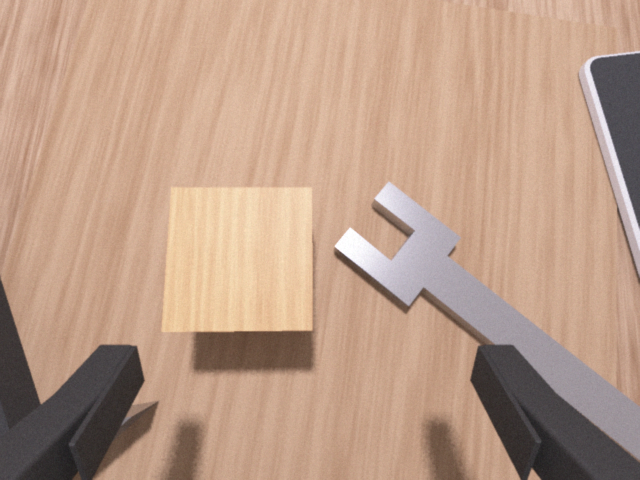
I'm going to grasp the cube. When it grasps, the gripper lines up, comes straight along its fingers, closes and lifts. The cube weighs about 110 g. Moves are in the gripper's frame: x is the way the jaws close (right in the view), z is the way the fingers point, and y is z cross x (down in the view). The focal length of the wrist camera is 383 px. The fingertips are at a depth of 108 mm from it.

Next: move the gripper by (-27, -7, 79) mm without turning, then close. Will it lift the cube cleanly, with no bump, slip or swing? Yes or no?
Yes

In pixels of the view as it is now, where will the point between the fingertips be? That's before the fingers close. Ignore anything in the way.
(251, 231)
